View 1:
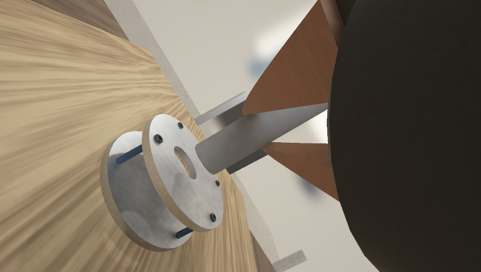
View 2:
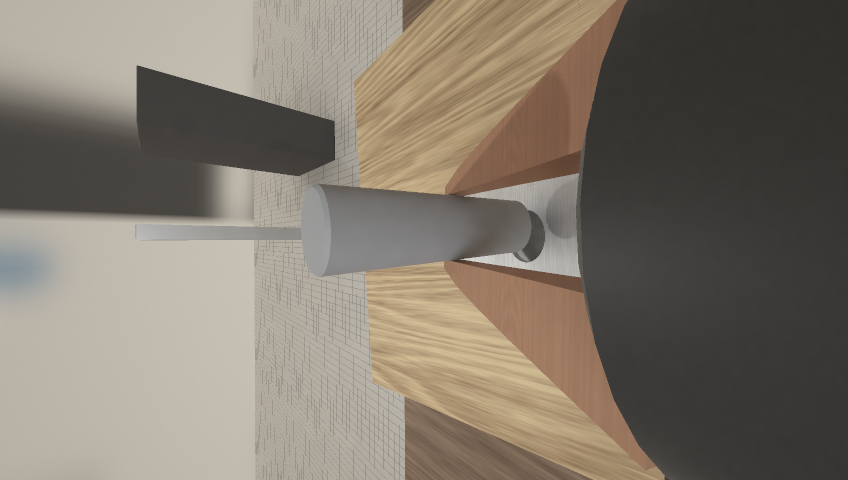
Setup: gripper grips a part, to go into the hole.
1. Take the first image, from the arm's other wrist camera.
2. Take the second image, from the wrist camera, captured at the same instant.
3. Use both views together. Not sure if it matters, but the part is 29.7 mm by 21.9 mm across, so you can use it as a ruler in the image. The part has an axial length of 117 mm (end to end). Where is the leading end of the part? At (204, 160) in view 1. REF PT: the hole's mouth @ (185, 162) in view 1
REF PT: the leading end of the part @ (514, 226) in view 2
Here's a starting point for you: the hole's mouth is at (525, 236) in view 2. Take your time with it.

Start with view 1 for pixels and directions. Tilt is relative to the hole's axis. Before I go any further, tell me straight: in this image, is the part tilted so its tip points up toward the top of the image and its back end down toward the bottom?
No

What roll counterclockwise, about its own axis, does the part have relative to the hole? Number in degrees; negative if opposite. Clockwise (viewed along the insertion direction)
-1.7

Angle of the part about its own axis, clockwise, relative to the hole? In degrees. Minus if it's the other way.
+1.7

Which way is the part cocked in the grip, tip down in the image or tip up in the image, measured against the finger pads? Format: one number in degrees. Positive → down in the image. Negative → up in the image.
+2.1

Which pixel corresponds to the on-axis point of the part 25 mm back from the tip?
(230, 145)

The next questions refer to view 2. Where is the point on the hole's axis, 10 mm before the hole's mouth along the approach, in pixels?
(517, 236)

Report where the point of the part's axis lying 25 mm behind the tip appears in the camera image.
(488, 227)

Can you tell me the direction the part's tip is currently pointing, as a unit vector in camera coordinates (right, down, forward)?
[0.75, -0.04, 0.67]

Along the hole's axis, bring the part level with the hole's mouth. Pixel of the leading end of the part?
(527, 227)

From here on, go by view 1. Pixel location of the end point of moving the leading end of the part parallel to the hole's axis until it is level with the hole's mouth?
(188, 168)

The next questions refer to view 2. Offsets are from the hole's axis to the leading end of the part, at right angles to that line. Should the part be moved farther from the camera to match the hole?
Yes

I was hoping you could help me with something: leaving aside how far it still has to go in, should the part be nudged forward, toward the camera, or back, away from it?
back
